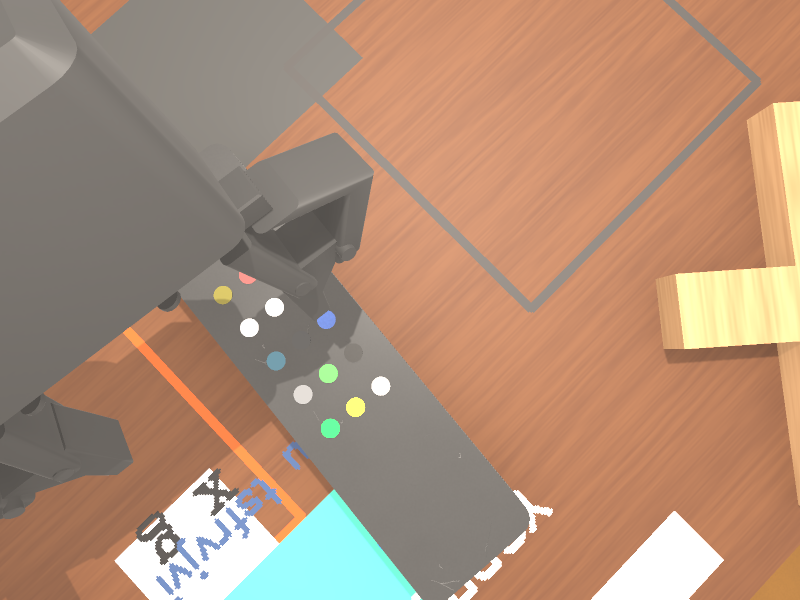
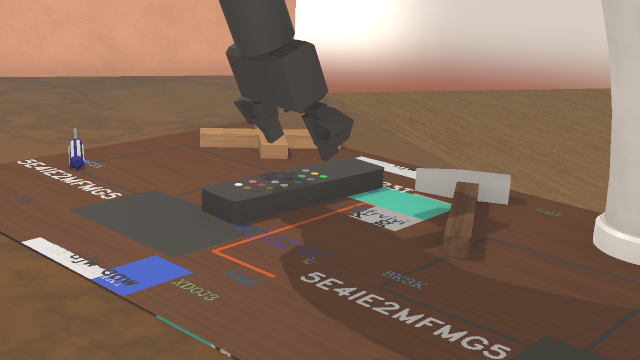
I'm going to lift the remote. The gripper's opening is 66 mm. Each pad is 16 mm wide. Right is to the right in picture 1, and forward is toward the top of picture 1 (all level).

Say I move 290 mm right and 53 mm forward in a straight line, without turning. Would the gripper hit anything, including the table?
No.
